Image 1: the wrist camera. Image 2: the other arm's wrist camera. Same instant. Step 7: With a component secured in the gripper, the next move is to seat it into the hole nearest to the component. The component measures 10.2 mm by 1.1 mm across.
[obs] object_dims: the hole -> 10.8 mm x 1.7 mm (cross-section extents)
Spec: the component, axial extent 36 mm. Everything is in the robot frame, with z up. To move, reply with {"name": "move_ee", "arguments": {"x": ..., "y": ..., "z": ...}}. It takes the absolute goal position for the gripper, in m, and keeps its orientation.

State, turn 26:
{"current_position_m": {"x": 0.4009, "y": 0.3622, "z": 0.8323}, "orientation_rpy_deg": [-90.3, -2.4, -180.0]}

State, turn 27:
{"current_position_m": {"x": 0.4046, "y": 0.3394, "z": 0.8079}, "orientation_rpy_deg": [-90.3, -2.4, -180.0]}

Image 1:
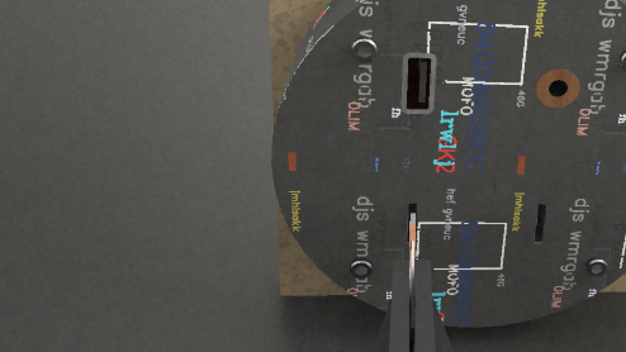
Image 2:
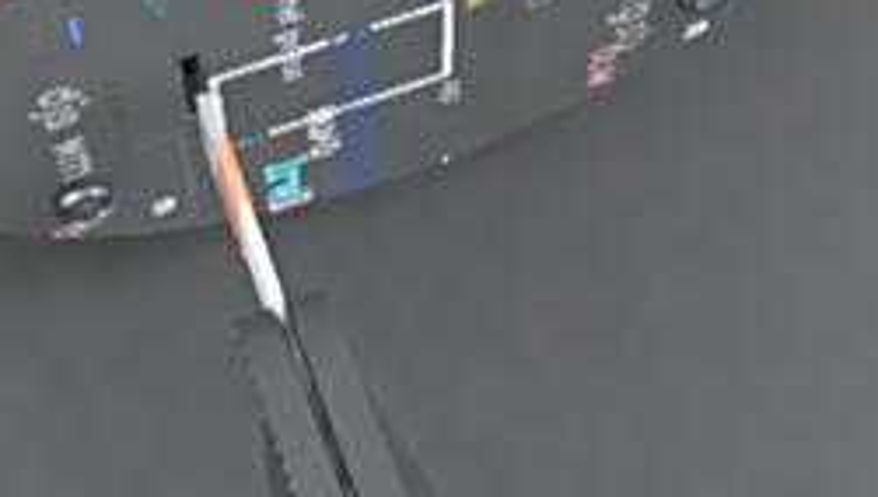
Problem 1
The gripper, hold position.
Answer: {"name": "move_ee", "arguments": {"x": 0.4046, "y": 0.3394, "z": 0.8079}}

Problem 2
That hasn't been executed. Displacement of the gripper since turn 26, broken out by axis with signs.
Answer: {"x": 0.0037, "y": -0.0228, "z": -0.0244}
